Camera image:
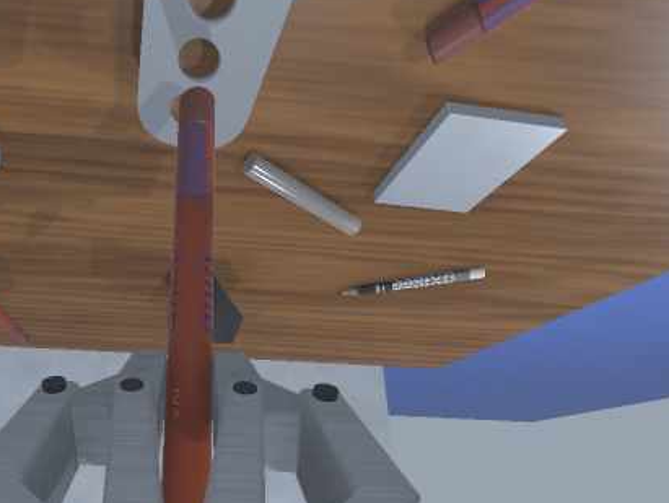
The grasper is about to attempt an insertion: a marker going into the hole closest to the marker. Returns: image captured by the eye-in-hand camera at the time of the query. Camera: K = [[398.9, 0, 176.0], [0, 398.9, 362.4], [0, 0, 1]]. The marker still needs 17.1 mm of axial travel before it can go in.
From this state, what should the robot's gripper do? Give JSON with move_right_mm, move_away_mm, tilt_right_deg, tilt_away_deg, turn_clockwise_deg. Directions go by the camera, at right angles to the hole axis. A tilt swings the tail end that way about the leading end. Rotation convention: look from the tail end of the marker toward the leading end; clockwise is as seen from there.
{"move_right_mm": 0.0, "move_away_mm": -0.2, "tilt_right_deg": 0, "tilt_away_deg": 0, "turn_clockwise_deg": 0}
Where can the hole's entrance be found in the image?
(198, 61)
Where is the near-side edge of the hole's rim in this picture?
(198, 39)
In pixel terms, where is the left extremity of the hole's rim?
(177, 61)
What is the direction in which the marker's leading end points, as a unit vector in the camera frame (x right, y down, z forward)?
[0.04, -0.95, 0.30]
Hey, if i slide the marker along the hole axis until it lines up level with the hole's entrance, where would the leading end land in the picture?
(198, 62)
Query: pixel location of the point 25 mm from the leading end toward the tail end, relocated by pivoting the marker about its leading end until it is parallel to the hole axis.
(195, 164)
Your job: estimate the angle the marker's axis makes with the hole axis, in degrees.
0
